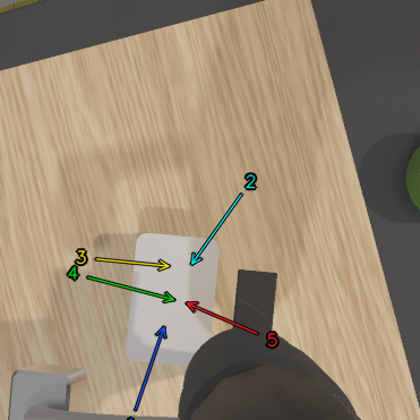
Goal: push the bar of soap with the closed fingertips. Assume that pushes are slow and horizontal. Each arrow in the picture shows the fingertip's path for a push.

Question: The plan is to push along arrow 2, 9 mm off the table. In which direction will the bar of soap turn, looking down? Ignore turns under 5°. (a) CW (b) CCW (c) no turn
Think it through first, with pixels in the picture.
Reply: The push goes from [241, 194] to [192, 263].
In the picture, it goes mostly down.
The center of mass is at [172, 298].
The push's line passes through the center of mass.
Pushing down, through the center of mass, slides it with almost no turn.
Answer: c
